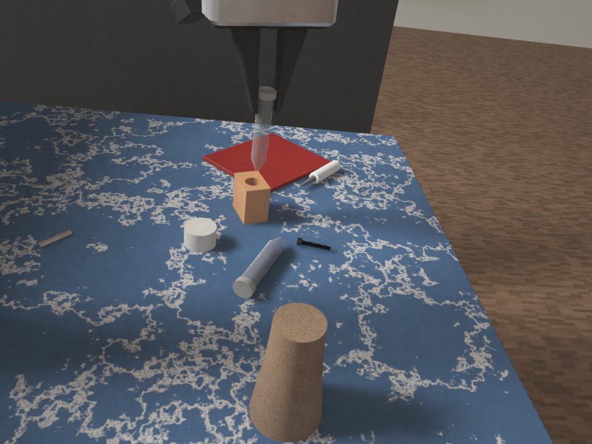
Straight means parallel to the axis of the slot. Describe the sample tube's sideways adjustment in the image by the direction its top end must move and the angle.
Left, 2°

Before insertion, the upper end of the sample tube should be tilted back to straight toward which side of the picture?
Left

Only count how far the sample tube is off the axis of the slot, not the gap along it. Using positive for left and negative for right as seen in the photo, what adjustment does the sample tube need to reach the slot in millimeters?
+4 mm
